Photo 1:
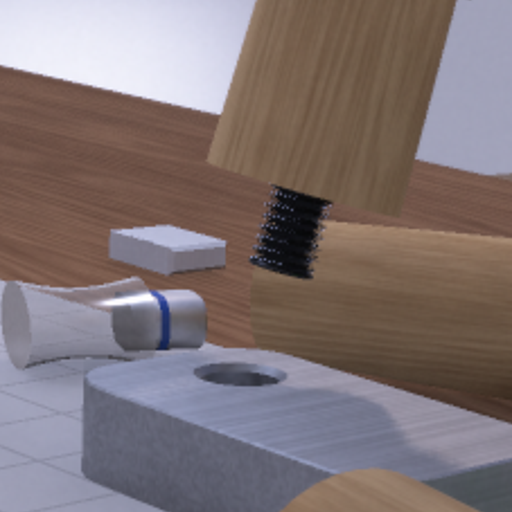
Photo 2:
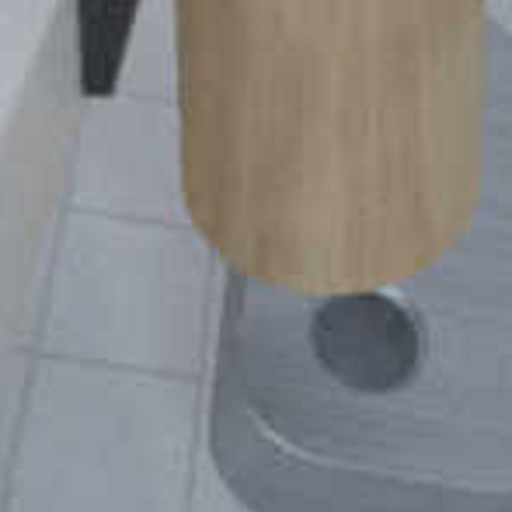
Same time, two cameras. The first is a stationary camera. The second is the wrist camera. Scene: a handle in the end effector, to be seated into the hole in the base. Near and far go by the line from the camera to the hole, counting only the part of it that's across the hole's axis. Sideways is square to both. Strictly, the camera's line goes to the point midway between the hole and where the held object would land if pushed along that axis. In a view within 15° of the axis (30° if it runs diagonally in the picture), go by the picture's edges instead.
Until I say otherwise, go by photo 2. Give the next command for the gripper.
Tilt the handle's rear end 15 degrees right, pivoting on its tip. Shift the handle 6.9 mm right and 3.7 mm away from the camera. Then guide it straight in.
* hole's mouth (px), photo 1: (240, 374)
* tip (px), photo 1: (280, 271)
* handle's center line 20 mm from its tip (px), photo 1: (318, 135)
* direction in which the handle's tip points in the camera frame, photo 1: [-0.28, 0.95, 0.15]
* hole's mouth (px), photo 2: (368, 332)
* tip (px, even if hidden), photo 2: (330, 250)
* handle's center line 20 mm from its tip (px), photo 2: (330, 106)
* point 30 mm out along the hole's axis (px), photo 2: (451, 156)
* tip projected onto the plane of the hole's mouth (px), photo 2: (297, 328)
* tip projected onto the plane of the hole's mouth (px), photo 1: (275, 365)
